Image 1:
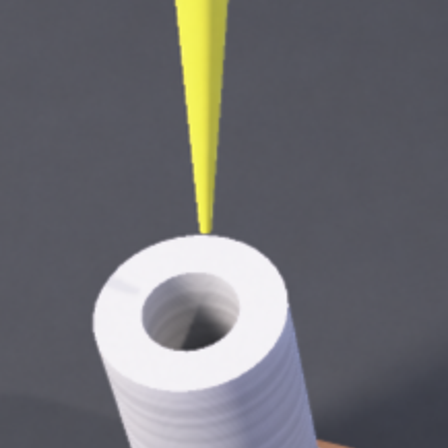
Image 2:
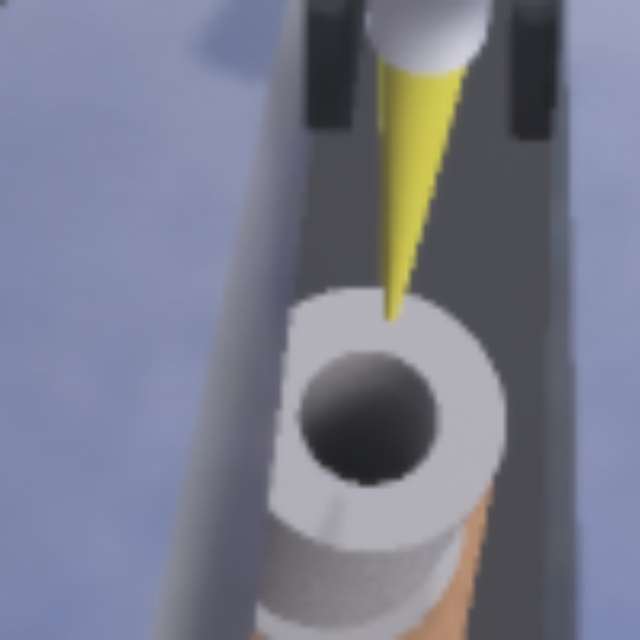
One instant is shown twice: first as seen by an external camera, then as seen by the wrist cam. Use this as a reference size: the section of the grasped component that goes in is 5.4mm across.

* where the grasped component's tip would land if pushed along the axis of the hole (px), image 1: [226, 315]
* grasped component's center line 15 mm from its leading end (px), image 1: [204, 127]
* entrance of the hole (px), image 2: [369, 417]
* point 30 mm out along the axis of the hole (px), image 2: [411, 306]
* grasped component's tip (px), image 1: [205, 229]
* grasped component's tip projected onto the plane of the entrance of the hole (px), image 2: [371, 367]
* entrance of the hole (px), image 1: [190, 311]
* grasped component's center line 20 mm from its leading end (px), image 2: [406, 186]
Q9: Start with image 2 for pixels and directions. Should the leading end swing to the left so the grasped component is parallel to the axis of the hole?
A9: yes
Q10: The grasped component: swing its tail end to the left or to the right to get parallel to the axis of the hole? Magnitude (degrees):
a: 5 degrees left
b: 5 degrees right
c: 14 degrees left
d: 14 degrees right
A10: b
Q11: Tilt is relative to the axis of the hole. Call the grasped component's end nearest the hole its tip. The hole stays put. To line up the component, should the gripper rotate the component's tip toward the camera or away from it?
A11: Rotate the tip 6° away from the camera.
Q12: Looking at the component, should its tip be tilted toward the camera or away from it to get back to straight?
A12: away
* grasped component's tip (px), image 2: [390, 314]
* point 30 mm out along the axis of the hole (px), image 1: [140, 123]
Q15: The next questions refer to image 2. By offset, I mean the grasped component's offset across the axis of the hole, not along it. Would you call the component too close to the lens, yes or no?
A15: No
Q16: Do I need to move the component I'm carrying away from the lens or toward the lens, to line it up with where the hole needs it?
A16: I need to move it toward the lens.
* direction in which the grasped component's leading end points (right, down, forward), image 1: [-0.09, 0.60, 0.79]
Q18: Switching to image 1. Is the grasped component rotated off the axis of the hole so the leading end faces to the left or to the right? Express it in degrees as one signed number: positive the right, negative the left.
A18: -8
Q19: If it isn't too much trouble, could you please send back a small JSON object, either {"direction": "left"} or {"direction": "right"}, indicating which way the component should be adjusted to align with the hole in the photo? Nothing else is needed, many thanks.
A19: {"direction": "left"}
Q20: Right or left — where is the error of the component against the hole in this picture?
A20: Right
